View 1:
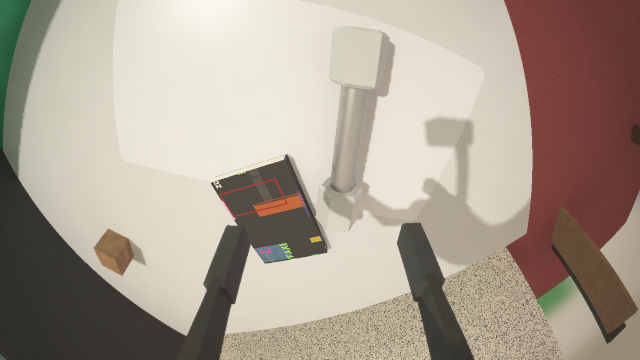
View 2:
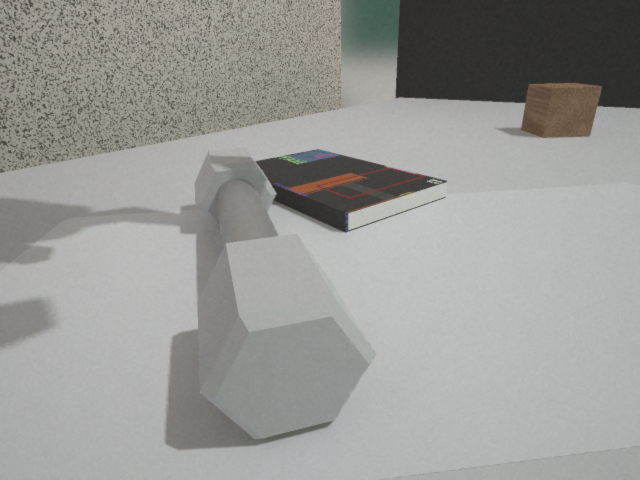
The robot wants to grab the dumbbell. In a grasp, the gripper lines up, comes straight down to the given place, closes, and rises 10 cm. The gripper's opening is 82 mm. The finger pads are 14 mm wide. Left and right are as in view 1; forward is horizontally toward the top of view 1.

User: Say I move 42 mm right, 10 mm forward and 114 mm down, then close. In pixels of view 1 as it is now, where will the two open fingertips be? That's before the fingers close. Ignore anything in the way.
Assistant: [323, 138] and [409, 138]

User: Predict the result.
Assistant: It's held firmly, and lifts cleanly.

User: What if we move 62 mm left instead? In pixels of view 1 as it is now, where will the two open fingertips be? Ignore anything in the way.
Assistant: [159, 228] and [284, 235]

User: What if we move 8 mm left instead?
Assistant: [235, 235] and [385, 234]

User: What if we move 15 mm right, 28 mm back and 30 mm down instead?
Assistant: [285, 234] and [399, 231]

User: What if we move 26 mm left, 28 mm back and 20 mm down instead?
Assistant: [227, 242] and [344, 244]
